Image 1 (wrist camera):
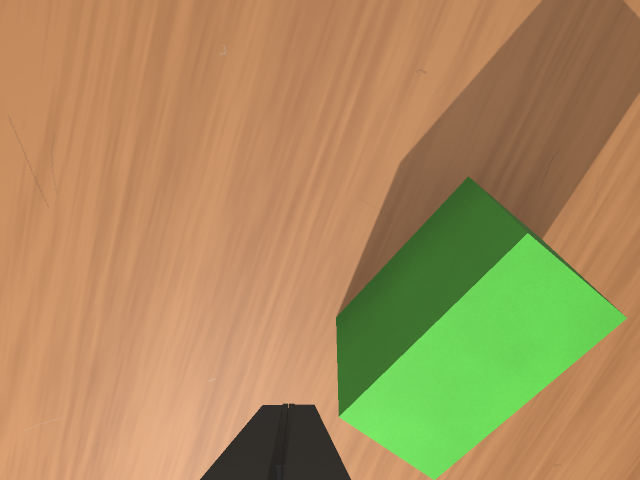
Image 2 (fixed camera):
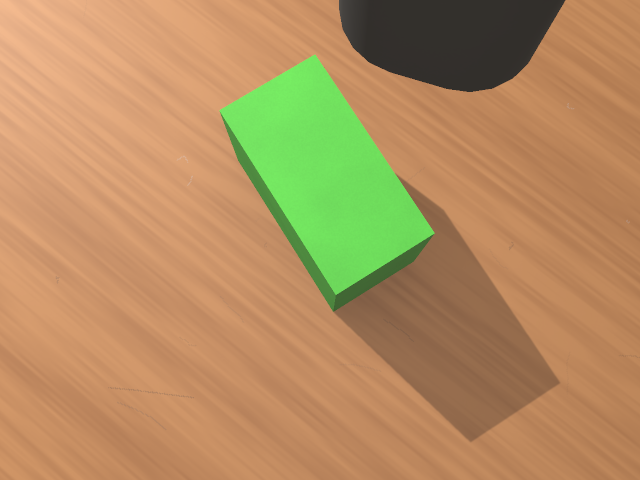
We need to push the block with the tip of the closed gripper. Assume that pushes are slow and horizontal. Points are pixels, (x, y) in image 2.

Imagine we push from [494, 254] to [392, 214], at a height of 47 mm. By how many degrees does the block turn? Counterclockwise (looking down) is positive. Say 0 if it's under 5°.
-6
